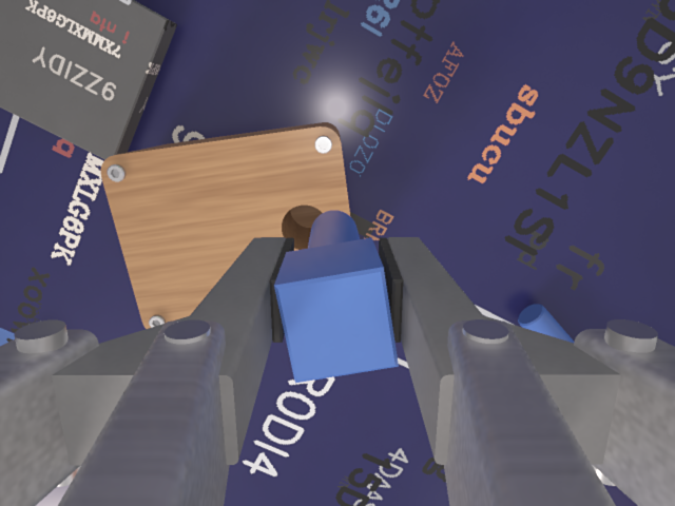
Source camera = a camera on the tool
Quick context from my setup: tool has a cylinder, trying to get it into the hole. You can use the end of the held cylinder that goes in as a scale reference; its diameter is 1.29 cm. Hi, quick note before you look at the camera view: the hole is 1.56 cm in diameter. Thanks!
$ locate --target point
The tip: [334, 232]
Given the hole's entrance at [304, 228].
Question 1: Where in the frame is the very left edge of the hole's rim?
[281, 228]
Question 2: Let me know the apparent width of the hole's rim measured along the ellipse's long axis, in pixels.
47
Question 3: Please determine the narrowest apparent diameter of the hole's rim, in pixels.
45
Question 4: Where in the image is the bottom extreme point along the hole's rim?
[305, 250]
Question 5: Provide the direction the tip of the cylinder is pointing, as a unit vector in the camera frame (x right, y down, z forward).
[-0.02, -0.25, 0.97]
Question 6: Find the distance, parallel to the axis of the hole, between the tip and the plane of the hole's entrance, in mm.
Unclear from nearly end-on: probably 15 to 31 mm. A look from the side would help.
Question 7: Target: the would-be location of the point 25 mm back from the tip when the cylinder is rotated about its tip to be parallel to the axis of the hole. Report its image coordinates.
[333, 260]
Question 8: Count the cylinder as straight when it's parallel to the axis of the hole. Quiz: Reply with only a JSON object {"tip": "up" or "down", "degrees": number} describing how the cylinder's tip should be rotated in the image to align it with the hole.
{"tip": "up", "degrees": 3}
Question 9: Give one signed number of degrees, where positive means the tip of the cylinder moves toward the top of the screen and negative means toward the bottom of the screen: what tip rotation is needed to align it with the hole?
3
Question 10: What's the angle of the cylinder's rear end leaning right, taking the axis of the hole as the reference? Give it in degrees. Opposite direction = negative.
1
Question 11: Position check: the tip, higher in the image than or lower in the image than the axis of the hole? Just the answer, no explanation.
higher
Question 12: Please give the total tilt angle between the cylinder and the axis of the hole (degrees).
3
